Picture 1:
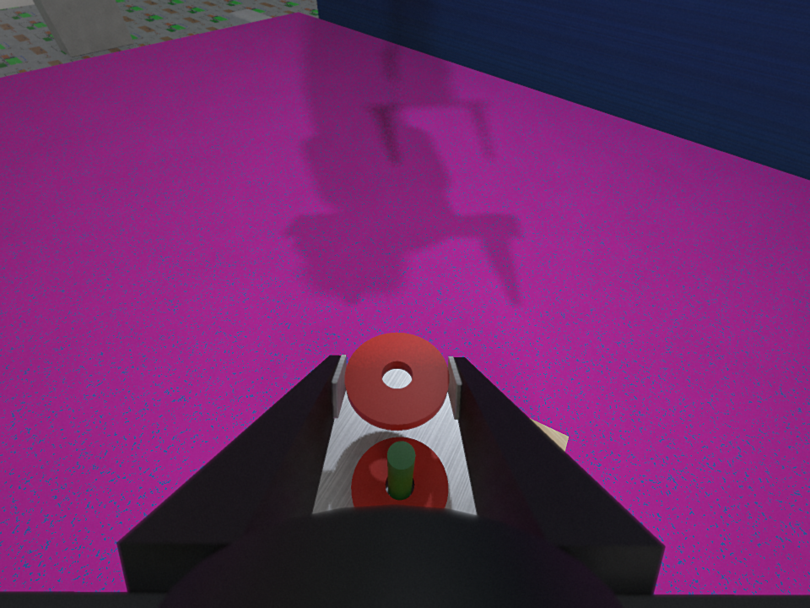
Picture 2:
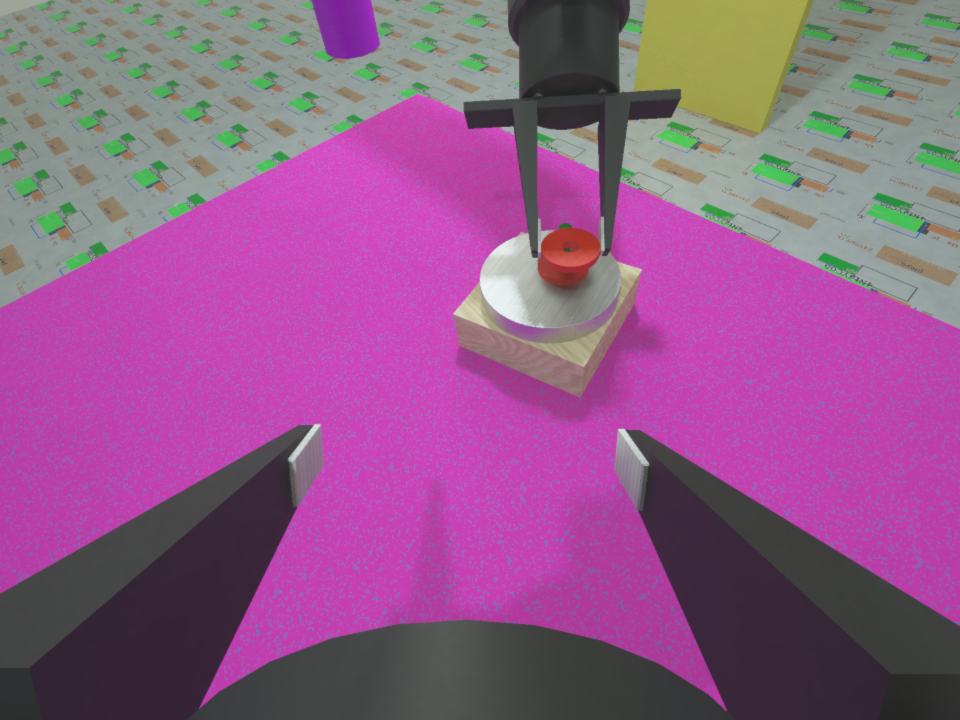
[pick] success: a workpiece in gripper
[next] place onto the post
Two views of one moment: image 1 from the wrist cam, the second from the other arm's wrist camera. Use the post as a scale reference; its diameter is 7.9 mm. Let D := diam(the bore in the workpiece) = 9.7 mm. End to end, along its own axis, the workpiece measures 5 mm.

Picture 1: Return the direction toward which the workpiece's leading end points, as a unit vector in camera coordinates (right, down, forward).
[-0.02, 0.65, 0.76]

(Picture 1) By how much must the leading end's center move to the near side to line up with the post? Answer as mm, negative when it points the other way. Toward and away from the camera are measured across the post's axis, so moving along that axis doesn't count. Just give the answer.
22.9

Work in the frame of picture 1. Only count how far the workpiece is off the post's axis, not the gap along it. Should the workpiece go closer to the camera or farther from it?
Closer

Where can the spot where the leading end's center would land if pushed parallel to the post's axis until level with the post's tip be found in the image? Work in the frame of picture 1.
(397, 382)

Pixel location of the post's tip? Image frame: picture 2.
(565, 227)

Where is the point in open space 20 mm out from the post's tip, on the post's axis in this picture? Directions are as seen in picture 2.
(567, 197)

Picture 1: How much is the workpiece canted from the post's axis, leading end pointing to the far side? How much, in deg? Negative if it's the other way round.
0

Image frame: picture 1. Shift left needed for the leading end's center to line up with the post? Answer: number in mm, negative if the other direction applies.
-1.9

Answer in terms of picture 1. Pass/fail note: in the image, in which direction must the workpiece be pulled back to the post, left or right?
Right

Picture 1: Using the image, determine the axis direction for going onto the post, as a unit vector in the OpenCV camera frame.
[-0.02, 0.65, 0.76]

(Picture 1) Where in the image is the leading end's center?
(397, 382)

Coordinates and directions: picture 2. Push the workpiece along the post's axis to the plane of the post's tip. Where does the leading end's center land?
(569, 253)

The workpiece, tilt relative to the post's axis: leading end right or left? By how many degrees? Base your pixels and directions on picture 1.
0 degrees

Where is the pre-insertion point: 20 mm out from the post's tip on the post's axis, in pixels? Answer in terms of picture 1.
(402, 425)

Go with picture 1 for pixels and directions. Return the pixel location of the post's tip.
(401, 455)

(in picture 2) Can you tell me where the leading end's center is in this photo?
(569, 253)
